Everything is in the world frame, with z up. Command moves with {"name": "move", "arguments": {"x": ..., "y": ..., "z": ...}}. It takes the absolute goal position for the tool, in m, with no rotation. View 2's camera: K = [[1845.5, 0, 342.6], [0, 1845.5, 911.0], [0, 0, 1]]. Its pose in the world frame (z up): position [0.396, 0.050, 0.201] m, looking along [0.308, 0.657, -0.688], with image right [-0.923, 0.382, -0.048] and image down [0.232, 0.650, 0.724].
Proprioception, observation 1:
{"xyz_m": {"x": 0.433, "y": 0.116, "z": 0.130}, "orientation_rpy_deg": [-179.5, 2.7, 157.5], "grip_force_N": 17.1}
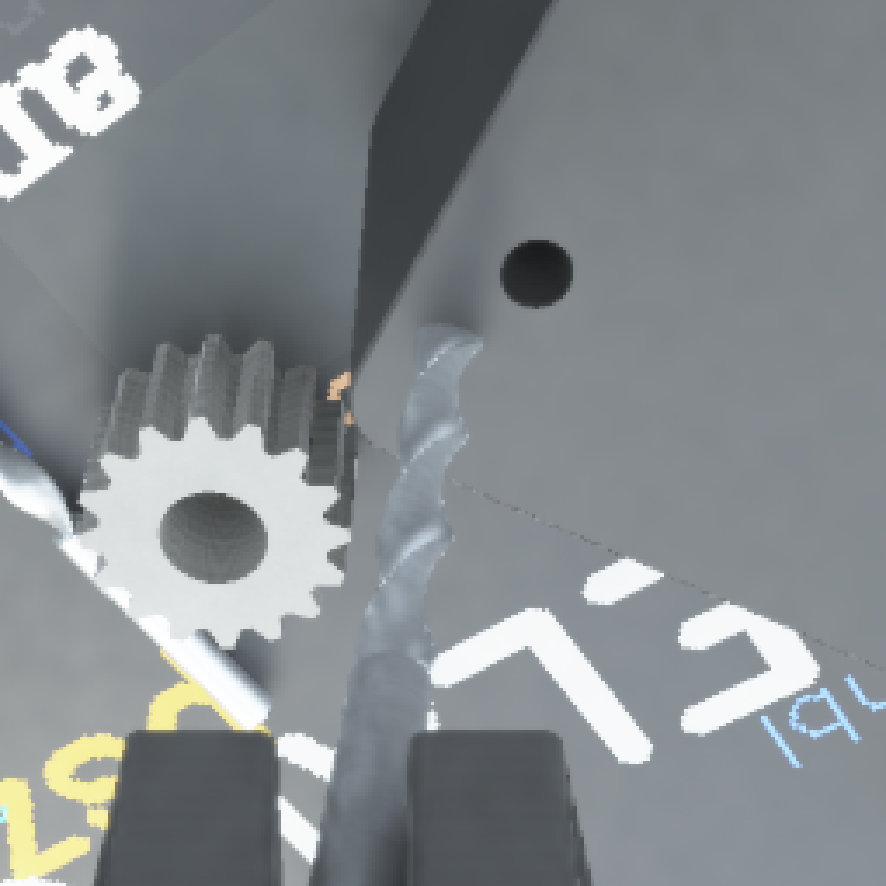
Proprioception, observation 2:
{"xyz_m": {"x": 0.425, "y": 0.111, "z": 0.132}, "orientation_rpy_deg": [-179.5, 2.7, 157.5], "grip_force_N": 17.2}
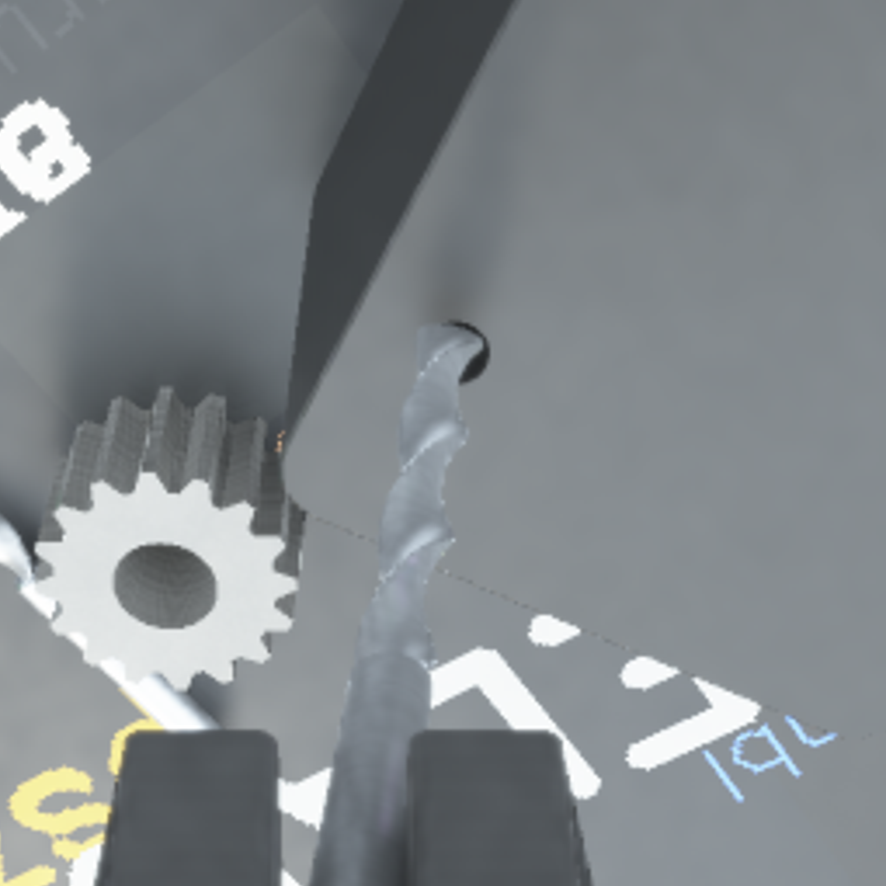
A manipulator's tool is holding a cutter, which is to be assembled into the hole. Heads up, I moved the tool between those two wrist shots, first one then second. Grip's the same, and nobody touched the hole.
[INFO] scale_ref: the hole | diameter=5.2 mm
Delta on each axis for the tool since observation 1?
{"x": -0.008, "y": -0.005, "z": 0.002}
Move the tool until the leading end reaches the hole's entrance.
{"name": "move", "arguments": {"x": 0.425, "y": 0.113, "z": 0.130}}
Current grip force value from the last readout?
17.2 N
